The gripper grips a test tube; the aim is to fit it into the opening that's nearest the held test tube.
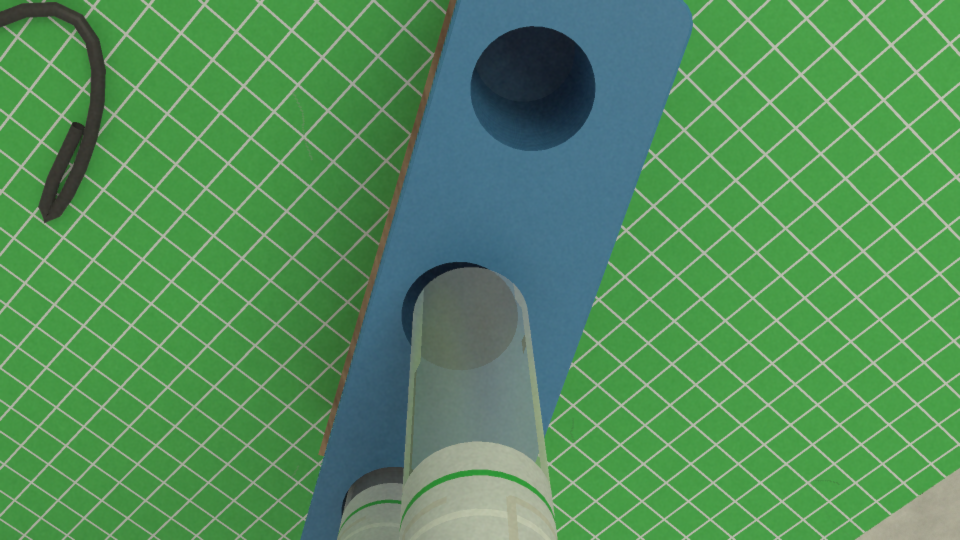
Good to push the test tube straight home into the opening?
No. Tilt the test tube's tail end 2° left and 8° toward the camera, pivoting on its leading end. Move the test tube 2.5 mm left and 3.8 mm away from the camera. Then slide it straight in.
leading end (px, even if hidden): (470, 316)
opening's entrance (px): (459, 316)
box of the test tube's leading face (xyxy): [419, 270, 522, 360]
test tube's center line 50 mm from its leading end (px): (475, 449)
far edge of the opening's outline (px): (457, 370)
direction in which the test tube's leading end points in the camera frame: [-0.02, -0.45, 0.89]
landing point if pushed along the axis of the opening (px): (471, 302)
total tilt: 8°
